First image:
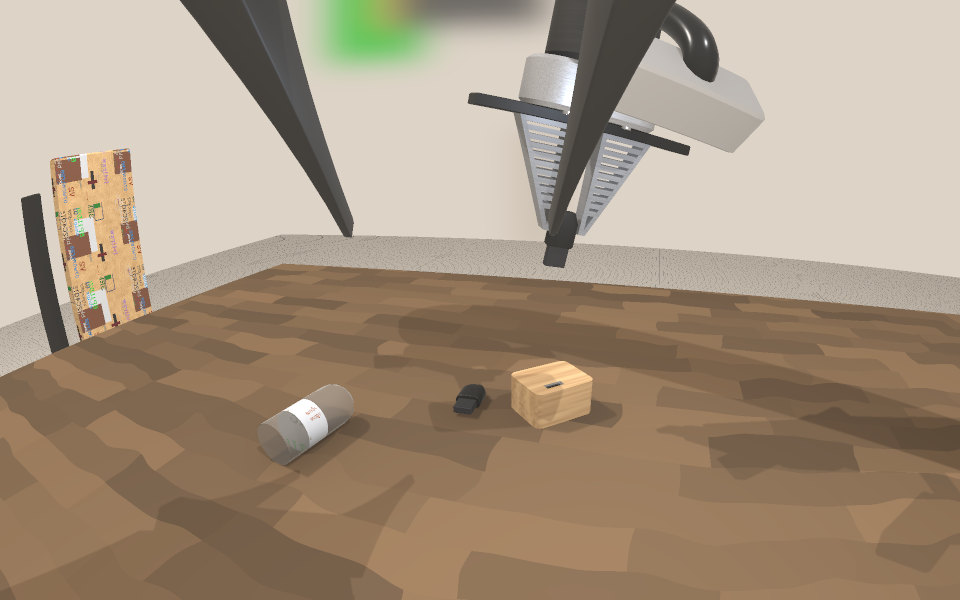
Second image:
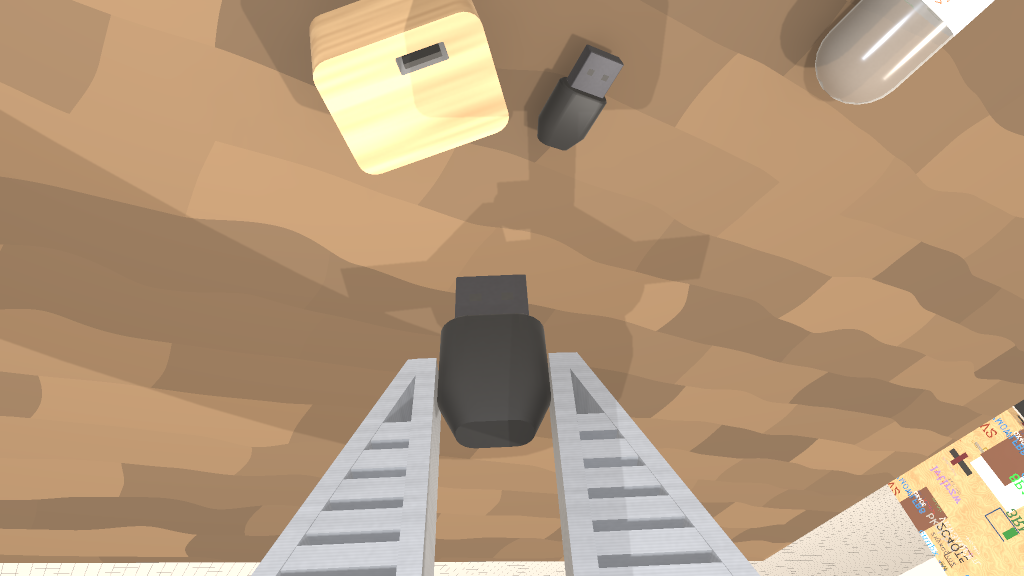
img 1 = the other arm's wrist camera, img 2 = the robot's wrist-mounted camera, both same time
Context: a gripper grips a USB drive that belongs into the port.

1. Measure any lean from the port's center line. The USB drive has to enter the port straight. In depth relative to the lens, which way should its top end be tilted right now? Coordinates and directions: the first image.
Away from the lens
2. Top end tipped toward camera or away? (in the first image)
toward
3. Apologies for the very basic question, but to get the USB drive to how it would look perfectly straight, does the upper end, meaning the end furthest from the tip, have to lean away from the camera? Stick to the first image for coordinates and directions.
Yes
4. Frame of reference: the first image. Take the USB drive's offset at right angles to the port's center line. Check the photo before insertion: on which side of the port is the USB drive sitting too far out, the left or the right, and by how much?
The left, 2.1 mm
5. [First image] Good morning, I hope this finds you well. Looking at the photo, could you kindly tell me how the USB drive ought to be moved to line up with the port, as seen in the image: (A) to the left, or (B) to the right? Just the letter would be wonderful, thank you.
B
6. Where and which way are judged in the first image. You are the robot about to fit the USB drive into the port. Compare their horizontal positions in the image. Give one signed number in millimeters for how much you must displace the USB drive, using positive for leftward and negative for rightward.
-2.1 mm
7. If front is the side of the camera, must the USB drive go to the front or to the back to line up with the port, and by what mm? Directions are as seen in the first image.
To the front, 2.6 mm.
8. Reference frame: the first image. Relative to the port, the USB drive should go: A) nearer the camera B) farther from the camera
A
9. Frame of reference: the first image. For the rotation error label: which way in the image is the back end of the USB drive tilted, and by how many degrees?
Right, 13°
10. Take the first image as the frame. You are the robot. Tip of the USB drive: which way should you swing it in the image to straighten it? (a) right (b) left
a
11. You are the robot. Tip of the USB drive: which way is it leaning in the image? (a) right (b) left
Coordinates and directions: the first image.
b
